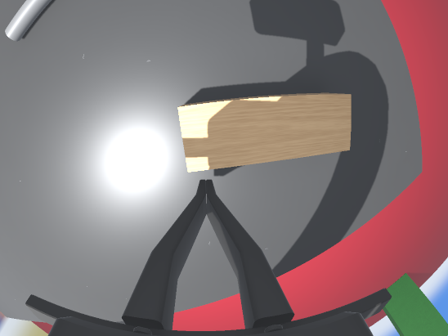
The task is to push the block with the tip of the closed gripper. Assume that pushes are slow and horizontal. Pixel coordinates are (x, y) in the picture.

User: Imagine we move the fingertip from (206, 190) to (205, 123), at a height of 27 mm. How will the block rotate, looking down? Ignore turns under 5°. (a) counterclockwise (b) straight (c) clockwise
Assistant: c
